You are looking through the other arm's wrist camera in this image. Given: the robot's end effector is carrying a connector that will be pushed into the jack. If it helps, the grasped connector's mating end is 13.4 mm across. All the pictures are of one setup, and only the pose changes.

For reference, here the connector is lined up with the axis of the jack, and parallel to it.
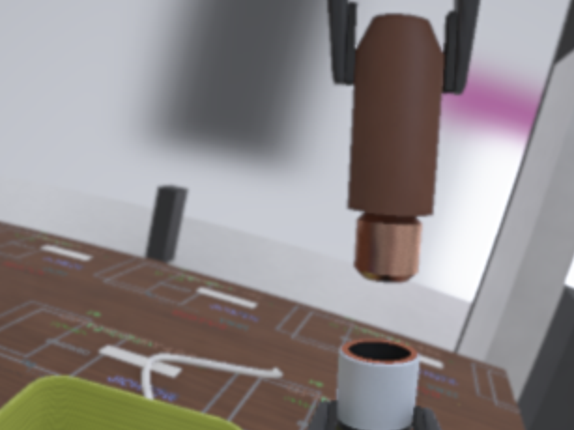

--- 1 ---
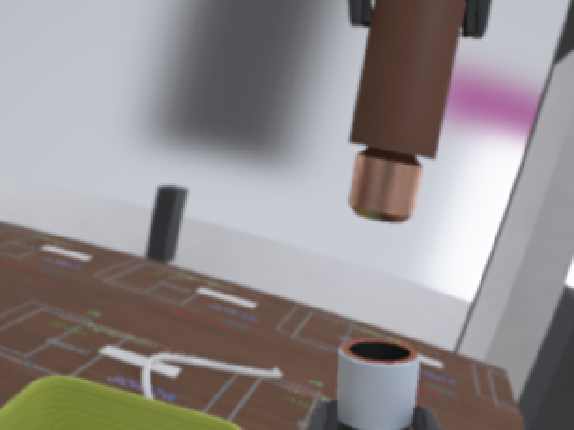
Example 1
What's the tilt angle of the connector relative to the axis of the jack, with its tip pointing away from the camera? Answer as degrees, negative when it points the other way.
1
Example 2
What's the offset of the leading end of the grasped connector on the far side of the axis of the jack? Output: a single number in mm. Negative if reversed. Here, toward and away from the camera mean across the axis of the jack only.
-0.4
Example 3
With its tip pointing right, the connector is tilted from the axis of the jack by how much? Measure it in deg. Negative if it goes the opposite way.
-7
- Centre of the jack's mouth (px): [379, 350]

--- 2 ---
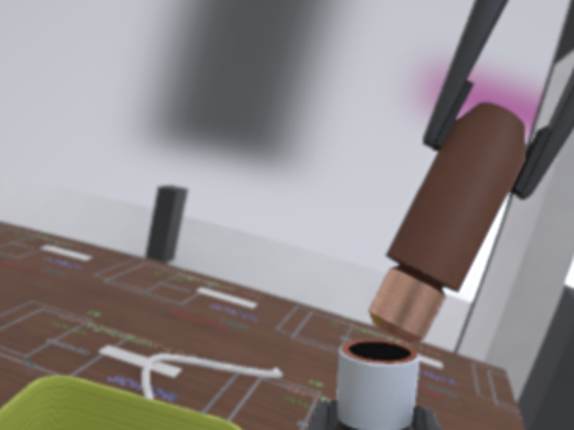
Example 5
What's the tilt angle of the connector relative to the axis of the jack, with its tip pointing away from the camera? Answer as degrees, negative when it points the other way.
-14
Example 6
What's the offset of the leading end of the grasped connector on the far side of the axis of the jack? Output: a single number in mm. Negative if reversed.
-0.7
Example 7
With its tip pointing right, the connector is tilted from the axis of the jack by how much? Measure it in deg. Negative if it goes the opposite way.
-22
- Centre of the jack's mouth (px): [379, 350]

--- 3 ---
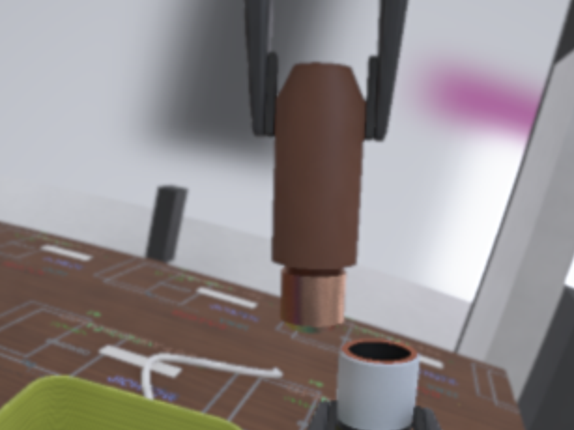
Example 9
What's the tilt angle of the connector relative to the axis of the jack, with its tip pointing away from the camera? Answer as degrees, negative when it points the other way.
0
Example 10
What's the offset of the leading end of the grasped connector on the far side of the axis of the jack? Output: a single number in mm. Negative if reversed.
-1.5
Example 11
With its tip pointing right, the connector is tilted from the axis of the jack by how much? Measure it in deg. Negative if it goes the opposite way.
0
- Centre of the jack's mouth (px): [379, 350]

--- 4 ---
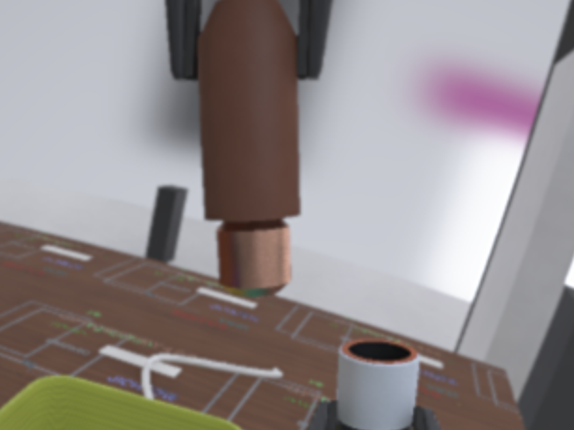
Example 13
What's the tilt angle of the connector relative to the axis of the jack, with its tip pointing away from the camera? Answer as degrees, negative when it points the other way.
0
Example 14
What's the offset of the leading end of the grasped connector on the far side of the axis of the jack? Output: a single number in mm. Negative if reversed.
-13.2
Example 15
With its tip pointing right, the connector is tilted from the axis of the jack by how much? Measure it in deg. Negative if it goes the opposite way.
3
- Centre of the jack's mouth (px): [379, 350]
